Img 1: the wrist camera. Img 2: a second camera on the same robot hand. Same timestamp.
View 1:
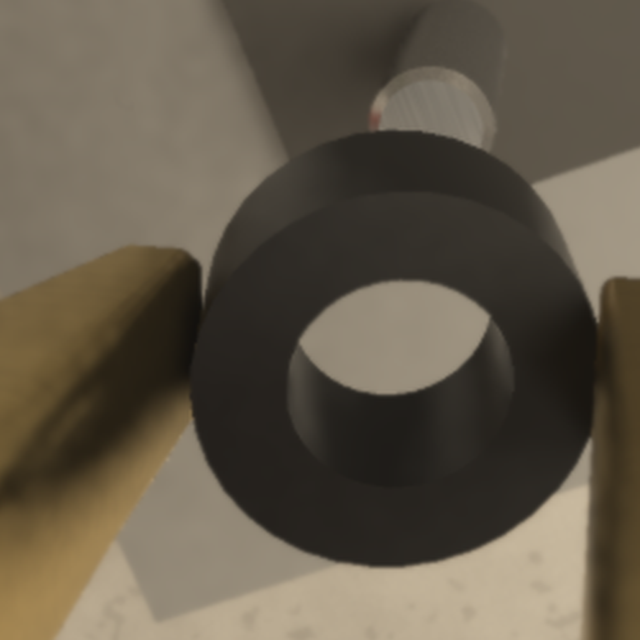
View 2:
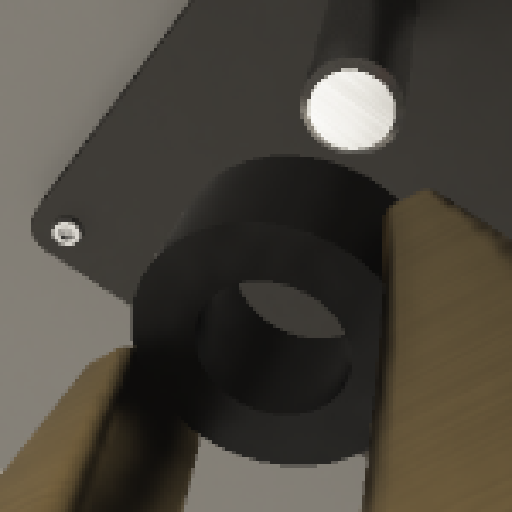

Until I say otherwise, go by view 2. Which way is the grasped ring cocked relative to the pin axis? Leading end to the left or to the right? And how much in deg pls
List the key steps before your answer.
Leading end at (307, 275)
10 mm back along its center line: (279, 334)
If it were straight, that would be at (295, 330)
The difference has a component of 14.6 px to the left
At about 11.12 px/mm, that's 14.6 / 11.12 = 1.3 mm
Its tail end leans asin(1.3 / 10) = 7° that way, so its leading end points to the right
Final answer: Right, 7 degrees
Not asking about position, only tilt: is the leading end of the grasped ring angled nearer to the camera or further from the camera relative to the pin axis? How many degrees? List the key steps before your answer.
If it were straight, the grasped ring would be seen about 30° from end-on
It's seen about 36° from end-on
Its tail end leans 36 - 30 = 6° further from the camera, so its leading end points nearer to the camera
Final answer: Nearer, 6 degrees
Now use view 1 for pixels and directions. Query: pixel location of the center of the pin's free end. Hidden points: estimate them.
(430, 130)
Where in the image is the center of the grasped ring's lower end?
(392, 302)
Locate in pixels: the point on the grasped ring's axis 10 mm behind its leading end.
(399, 368)
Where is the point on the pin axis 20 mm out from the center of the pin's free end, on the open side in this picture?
(411, 197)
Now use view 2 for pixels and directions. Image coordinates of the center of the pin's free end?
(351, 110)
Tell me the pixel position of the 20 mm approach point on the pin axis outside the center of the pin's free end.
(336, 184)
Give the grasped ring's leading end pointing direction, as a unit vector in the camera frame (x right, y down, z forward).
[0.18, -0.51, 0.84]
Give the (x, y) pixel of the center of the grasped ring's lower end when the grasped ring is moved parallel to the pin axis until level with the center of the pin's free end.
(344, 107)
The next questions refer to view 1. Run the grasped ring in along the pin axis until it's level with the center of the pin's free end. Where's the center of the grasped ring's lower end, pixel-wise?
(436, 138)
